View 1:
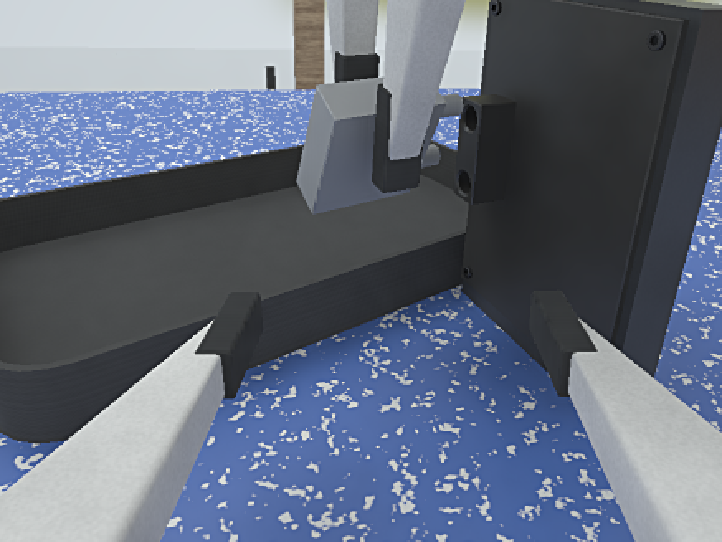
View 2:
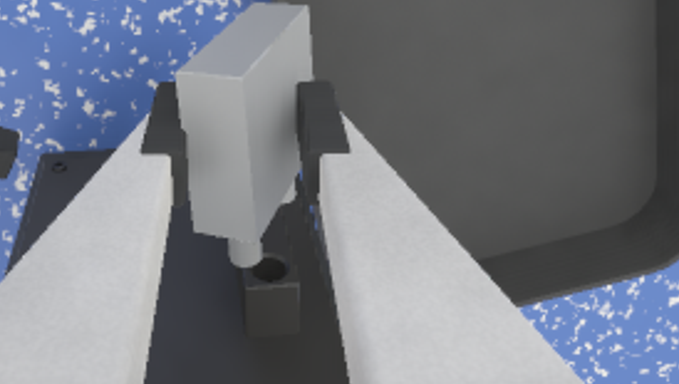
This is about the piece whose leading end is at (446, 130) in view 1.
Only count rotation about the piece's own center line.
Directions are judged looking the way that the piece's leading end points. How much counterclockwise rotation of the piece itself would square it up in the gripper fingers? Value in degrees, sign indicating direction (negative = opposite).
22.4
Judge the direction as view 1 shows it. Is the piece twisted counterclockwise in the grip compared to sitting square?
no
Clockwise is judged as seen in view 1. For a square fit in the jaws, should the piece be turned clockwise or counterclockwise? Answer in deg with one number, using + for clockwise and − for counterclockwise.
-22.4
